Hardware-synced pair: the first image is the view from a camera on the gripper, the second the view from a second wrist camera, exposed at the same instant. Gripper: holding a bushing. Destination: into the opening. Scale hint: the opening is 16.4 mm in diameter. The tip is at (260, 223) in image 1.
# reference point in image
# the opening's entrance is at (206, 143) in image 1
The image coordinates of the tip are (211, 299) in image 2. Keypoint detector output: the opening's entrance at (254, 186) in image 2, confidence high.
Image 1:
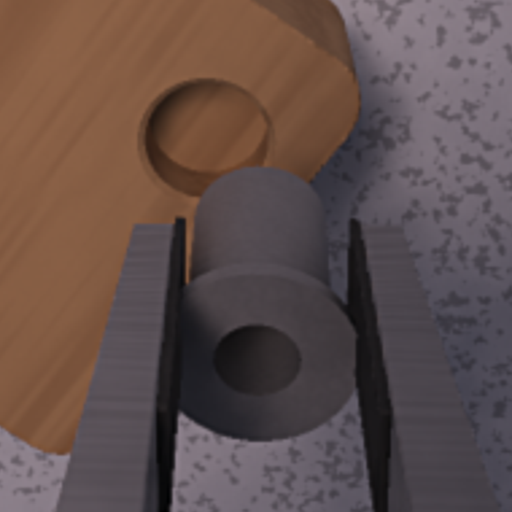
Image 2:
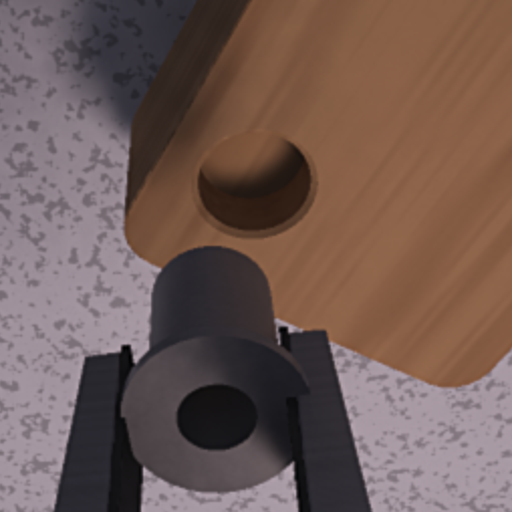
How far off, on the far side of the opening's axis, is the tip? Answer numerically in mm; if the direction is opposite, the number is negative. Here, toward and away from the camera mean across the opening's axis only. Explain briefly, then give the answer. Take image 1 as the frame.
Image 1: tip at (260, 223), opening at (206, 143)
Image 2: tip at (211, 299), opening at (254, 186)
Let g be the gap along the axis, d the offset away from image 1's camera, and s the offset to the right in image 1
s ≈ 6.8 mm
In image 1 it looks 8.7 mm out along the axis: 0.36 g + 0.93 d - 0.05 s = 8.7
In image 2 it looks 13.5 mm out along the axis: 0.51 g - 0.86 d = 13.5
Solving: g = 25.9 mm, d = -0.3 mm
Answer: -0.3

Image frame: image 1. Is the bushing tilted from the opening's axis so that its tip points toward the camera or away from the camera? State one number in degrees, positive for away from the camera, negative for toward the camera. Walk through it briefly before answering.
Tip at (260, 223)
20 mm back along its center line: (257, 326)
If it were straight, that would be at (262, 305)
The difference has a component of 22.1 px away from the camera
At about 8.77 px/mm, that's 22.1 / 8.77 = 2.5 mm
Its back end leans asin(2.5 / 20) = 7° that way, so its tip points toward the camera
Answer: -7

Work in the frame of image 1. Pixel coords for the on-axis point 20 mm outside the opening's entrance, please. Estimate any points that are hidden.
(202, 204)

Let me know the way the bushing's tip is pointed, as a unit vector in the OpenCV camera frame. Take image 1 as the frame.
[0.09, -0.45, 0.89]

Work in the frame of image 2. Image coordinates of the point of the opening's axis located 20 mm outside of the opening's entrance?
(262, 265)

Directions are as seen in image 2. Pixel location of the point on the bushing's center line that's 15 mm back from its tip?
(214, 363)

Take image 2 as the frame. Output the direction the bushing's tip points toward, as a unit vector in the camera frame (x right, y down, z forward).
[0.01, -0.52, 0.85]

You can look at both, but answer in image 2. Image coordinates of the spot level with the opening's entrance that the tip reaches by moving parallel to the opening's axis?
(207, 193)

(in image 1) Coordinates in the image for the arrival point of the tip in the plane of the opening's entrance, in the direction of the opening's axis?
(258, 142)

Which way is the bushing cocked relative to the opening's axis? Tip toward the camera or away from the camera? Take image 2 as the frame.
away

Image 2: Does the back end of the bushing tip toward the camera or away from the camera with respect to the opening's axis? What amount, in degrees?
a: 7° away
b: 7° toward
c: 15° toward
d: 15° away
b
